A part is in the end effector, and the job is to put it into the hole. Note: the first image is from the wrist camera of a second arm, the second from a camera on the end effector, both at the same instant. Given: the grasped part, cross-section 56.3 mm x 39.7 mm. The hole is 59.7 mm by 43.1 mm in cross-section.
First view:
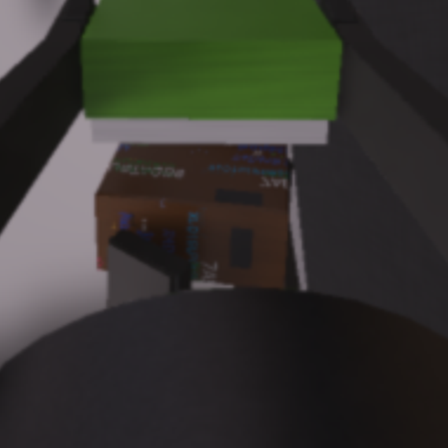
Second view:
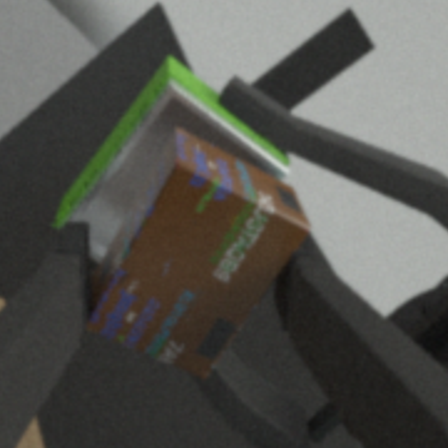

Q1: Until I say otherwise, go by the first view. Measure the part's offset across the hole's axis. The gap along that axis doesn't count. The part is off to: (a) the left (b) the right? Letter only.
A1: a
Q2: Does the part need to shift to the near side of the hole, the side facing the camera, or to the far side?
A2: far
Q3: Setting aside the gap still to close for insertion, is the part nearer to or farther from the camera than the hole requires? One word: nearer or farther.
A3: nearer
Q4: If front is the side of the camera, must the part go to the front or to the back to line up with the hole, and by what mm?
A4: To the back, 5 mm.
